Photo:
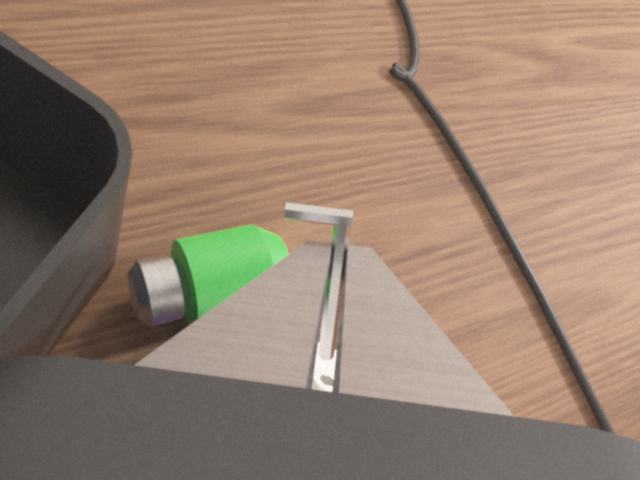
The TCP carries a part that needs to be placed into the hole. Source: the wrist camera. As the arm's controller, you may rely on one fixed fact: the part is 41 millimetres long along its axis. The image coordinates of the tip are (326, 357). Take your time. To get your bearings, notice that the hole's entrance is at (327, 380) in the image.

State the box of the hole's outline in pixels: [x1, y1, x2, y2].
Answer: [319, 374, 335, 386]
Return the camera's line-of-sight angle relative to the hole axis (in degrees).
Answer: 58°
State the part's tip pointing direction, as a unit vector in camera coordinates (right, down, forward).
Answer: [-0.10, 0.92, 0.39]
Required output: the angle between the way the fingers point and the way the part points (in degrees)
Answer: 90°
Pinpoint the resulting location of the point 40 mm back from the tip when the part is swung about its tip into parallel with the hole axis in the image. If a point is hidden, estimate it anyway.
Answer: (386, 220)
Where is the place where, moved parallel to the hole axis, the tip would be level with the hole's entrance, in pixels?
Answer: (320, 369)
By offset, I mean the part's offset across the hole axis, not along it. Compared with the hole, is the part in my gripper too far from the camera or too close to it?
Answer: It's too far from the camera.
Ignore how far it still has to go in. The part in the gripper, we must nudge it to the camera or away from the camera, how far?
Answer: To the camera, 3.5 mm.
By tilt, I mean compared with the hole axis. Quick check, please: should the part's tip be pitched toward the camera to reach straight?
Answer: Yes
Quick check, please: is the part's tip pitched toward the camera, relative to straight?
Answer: No
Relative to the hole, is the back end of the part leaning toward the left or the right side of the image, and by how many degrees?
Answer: Toward the left side, 14 degrees
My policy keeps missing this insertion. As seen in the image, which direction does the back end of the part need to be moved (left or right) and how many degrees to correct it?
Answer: Right, 14 degrees
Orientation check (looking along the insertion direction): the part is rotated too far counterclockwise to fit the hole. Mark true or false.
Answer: False
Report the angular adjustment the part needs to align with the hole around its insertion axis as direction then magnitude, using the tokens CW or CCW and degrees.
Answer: CCW 15
